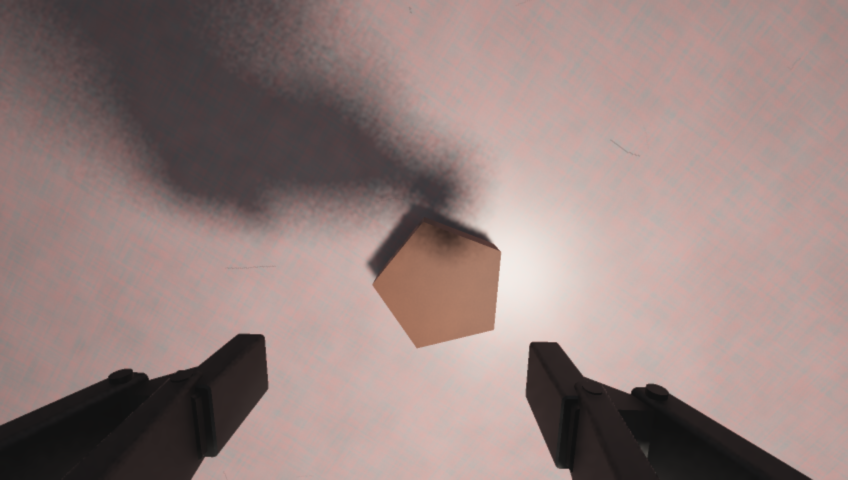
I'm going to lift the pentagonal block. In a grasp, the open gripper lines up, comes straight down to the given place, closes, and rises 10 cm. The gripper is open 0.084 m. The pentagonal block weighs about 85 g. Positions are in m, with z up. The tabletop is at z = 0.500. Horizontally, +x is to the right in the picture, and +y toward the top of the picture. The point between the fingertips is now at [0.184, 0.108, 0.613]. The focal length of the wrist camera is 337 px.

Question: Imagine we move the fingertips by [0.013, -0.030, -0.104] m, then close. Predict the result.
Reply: It's held firmly, and lifts cleanly.

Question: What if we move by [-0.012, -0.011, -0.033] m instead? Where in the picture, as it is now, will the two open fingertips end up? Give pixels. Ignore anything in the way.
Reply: [279, 343] and [475, 348]

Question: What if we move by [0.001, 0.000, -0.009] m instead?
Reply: [283, 348] and [523, 355]

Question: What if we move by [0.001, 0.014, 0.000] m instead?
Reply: [265, 322] and [530, 329]

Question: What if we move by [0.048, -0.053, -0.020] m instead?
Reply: [418, 455] and [625, 462]

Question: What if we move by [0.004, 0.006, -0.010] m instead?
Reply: [289, 331] and [529, 337]

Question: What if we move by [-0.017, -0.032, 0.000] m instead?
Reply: [225, 446] and [470, 454]

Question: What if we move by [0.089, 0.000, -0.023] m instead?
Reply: [524, 333] and [745, 339]
